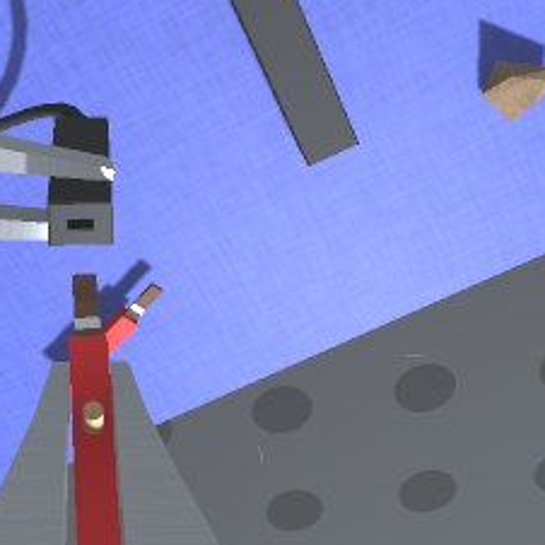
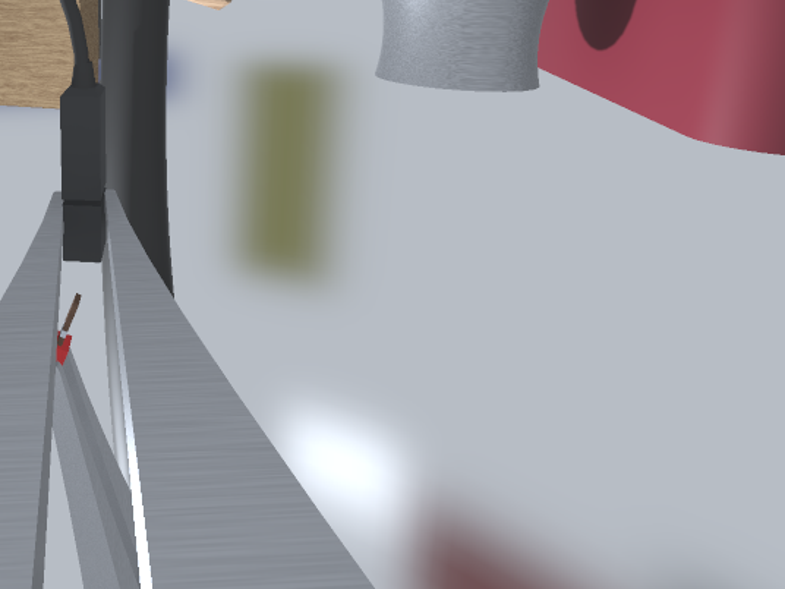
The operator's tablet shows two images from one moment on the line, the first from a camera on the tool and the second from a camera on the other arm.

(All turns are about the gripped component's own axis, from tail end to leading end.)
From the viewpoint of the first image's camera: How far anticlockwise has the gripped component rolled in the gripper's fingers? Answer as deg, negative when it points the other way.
0
